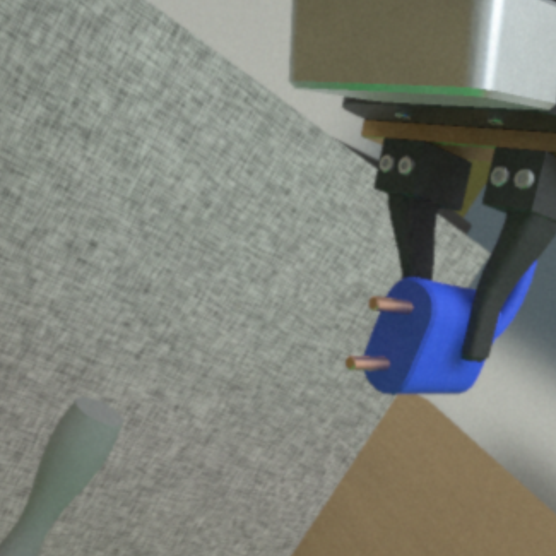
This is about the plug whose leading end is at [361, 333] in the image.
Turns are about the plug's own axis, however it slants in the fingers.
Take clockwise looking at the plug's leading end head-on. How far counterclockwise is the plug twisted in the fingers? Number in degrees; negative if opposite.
-12.3
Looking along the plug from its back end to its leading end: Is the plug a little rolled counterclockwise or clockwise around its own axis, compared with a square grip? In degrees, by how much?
Counterclockwise, 12.3 deg
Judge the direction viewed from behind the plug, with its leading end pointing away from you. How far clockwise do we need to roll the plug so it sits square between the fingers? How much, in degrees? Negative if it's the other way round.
12.3
